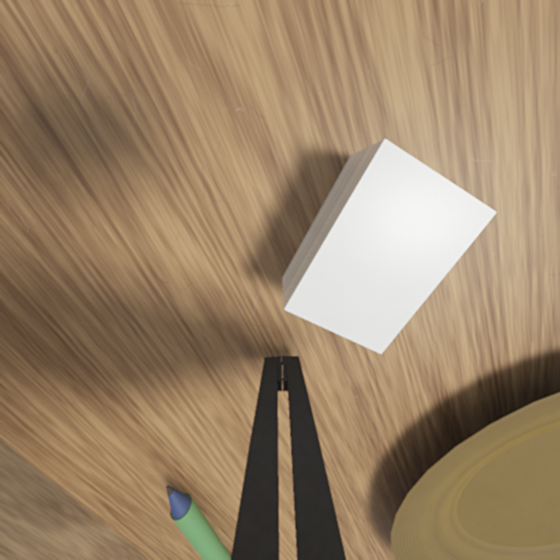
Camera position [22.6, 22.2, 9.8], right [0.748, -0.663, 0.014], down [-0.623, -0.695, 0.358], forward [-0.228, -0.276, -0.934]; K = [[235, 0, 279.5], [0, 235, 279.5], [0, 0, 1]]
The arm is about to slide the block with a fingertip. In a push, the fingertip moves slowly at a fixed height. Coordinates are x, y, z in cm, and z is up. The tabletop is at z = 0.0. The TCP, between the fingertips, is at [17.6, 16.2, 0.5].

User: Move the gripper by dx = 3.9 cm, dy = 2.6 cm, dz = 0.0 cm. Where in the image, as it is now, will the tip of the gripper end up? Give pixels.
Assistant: [309, 273]

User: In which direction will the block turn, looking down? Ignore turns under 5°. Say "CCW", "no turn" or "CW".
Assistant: CW

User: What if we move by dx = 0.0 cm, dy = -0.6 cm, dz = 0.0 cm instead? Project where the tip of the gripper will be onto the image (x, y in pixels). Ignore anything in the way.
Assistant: [290, 369]

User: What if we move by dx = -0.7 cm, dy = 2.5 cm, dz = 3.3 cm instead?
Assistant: [219, 392]
